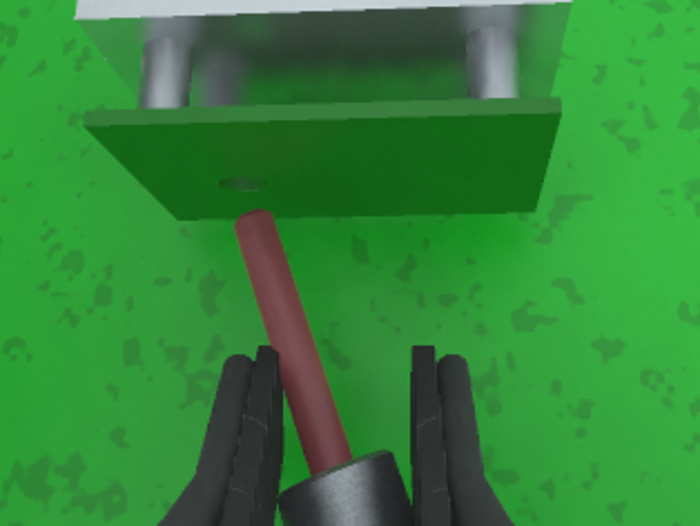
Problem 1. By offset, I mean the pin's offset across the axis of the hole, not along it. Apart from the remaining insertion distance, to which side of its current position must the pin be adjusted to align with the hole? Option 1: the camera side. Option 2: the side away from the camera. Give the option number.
1
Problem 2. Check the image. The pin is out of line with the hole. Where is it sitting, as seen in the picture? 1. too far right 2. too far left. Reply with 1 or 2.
1
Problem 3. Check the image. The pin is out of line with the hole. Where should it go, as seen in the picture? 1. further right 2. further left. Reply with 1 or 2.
2
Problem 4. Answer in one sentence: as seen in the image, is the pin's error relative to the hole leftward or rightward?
Its error is rightward.
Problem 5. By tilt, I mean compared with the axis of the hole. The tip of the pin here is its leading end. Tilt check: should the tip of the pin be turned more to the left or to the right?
right
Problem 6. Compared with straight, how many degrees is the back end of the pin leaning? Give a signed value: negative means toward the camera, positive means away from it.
-5°
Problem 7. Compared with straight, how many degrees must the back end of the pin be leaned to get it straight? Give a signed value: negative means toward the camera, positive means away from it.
+5°
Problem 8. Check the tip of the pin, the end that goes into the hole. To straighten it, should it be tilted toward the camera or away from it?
Toward the camera
